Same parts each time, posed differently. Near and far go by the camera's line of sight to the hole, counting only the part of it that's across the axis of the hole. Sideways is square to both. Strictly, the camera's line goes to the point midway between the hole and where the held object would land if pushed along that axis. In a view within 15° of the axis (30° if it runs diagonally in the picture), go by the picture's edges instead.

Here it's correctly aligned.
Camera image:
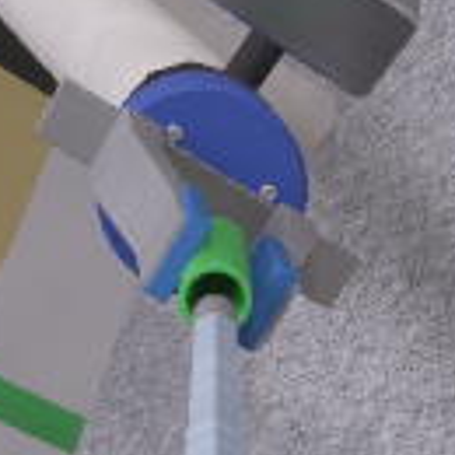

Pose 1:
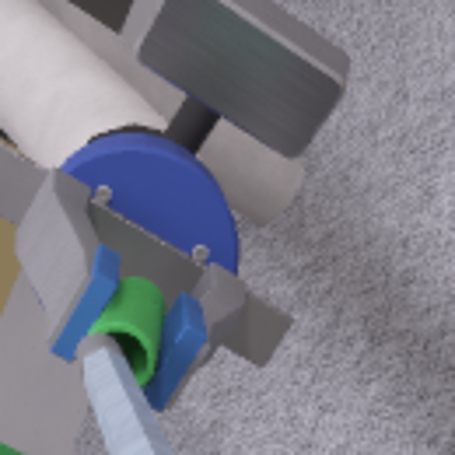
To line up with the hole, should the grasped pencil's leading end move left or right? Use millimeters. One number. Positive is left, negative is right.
-4.5
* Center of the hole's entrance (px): [117, 360]
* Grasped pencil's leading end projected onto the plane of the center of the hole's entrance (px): [100, 345]

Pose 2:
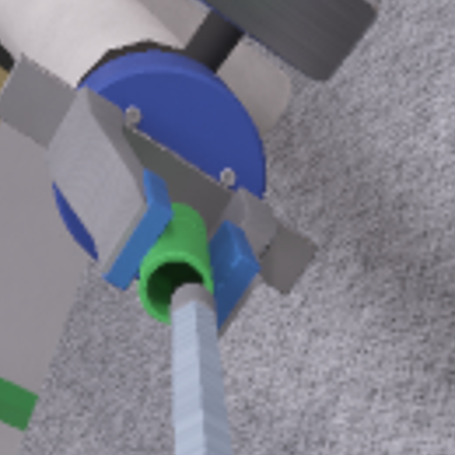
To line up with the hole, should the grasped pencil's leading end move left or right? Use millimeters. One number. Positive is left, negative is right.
3.4
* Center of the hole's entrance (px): [176, 289]
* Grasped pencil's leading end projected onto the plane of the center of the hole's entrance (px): [191, 289]

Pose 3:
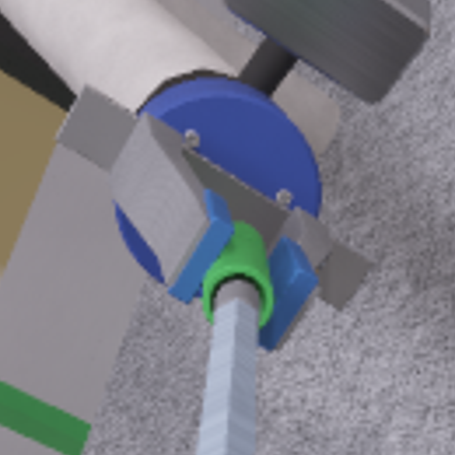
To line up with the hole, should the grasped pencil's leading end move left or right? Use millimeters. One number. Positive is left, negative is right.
-0.4
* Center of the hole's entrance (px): [238, 301]
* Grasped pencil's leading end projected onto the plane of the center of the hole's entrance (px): [236, 279]

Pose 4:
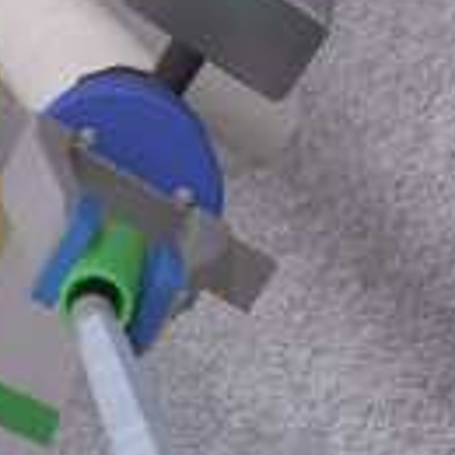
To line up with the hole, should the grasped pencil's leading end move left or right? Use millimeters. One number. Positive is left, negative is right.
0.1
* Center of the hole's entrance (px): [95, 305]
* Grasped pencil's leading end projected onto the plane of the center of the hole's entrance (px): [99, 296]

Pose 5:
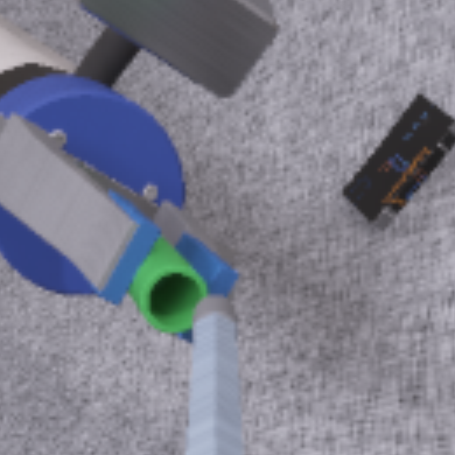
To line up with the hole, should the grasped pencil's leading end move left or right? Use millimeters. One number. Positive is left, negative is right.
2.2
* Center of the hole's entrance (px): [175, 300]
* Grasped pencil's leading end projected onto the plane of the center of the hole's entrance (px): [184, 280]

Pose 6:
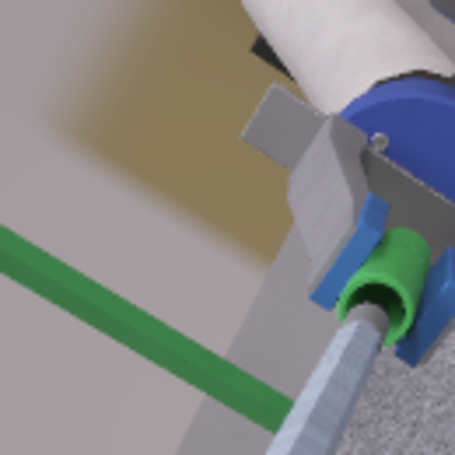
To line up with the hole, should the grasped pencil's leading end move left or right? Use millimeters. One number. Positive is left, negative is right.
-0.3
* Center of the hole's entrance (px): [374, 311]
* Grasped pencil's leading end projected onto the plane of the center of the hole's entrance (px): [374, 311]

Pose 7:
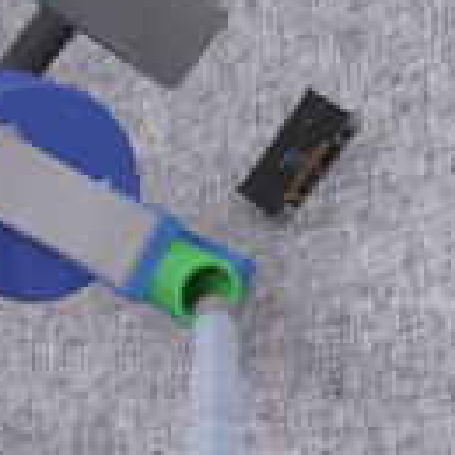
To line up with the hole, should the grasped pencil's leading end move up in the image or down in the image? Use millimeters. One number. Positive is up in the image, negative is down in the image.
3.0
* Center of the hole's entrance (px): [208, 294]
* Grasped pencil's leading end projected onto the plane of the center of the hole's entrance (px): [189, 300]
